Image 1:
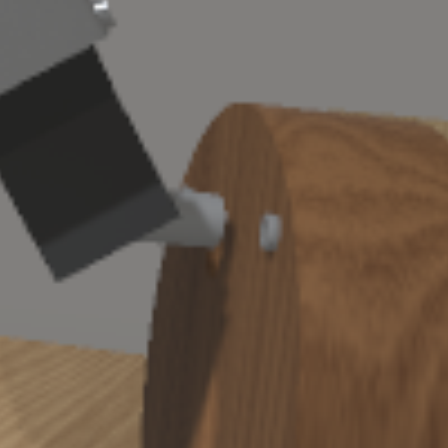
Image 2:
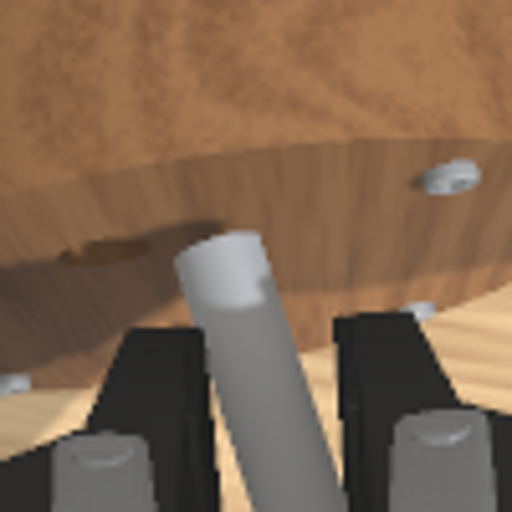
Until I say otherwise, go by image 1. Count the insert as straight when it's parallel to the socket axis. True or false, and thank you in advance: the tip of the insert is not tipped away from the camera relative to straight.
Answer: False
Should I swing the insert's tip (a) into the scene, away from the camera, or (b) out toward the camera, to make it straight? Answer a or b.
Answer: b
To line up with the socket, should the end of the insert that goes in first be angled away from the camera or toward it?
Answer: toward
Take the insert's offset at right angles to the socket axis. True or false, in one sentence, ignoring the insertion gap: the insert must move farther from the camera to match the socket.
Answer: True, it must move farther from the camera.
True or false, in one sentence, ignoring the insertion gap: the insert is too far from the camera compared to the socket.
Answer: False, it is not too far from the camera.
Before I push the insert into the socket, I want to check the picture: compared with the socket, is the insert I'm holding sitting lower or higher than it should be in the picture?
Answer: higher
